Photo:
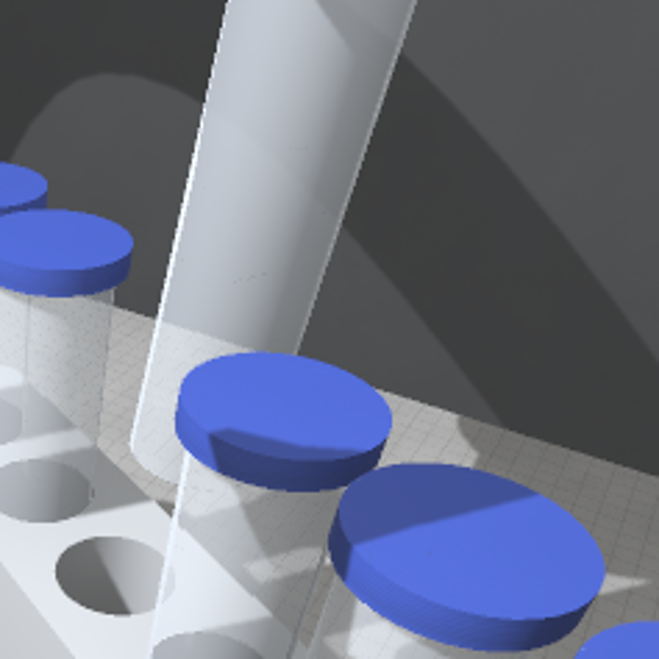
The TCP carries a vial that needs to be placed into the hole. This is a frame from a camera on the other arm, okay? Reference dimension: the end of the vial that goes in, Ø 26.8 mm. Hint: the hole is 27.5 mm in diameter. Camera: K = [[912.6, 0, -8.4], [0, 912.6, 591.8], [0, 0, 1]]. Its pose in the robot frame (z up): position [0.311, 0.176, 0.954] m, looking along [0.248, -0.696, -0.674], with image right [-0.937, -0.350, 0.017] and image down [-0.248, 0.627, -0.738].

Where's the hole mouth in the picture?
(115, 574)
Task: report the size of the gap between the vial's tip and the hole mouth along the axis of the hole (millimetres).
29.6 mm
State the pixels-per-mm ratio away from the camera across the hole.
2.9
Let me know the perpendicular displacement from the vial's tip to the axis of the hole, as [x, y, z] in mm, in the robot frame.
[11.2, 8.4, 0.0]
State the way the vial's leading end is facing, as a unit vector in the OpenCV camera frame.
[-0.09, 0.74, 0.67]
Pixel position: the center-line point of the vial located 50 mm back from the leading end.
(260, 213)
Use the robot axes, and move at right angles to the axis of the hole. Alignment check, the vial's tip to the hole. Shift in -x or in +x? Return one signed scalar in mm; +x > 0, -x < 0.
11.2
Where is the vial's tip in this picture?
(192, 456)
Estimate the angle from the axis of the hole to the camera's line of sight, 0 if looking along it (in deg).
49°
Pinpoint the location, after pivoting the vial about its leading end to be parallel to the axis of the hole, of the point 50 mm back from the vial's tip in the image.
(240, 213)
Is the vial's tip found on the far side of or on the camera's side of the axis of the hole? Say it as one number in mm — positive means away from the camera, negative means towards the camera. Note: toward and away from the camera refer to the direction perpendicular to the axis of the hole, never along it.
6.9
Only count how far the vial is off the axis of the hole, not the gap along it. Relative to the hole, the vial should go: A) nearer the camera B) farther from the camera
A
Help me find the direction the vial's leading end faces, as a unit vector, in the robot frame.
[0.06, 0.03, -1.00]
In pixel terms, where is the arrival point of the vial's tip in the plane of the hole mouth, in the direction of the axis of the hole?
(171, 563)
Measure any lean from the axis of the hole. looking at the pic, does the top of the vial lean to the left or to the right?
right
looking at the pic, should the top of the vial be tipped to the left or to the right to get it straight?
left
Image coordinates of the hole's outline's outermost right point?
(175, 583)
